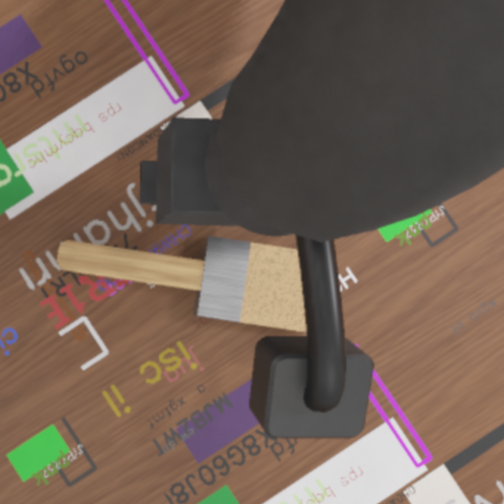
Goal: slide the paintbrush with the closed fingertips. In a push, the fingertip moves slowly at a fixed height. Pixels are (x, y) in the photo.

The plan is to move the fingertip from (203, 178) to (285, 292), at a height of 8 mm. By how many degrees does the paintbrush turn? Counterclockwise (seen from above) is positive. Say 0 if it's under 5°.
-20
